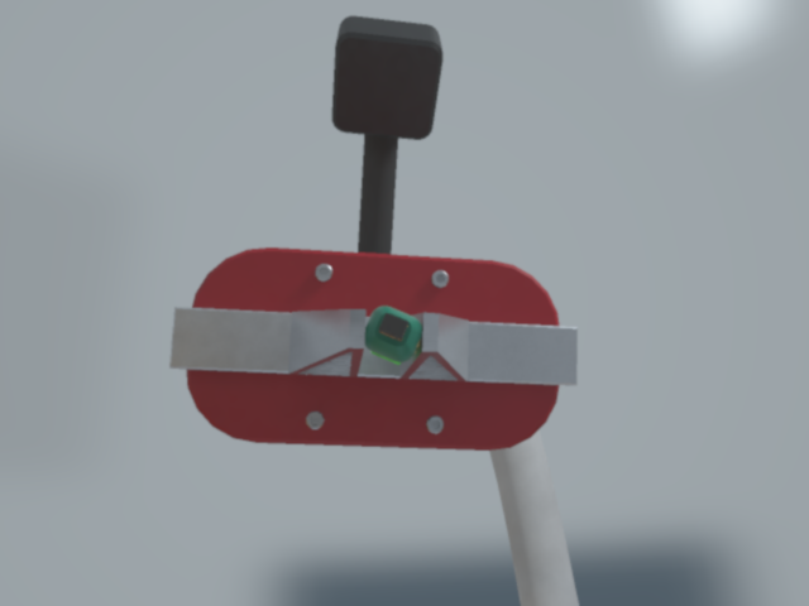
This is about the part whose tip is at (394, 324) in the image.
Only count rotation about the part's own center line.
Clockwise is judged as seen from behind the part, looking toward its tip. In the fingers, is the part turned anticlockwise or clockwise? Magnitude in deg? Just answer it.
21° anticlockwise

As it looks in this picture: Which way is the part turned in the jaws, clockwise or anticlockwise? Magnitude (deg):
21° clockwise

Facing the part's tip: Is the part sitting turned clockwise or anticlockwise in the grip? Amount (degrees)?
21° clockwise

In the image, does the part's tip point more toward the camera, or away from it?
toward

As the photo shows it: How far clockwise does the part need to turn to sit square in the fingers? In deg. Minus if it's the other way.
-21
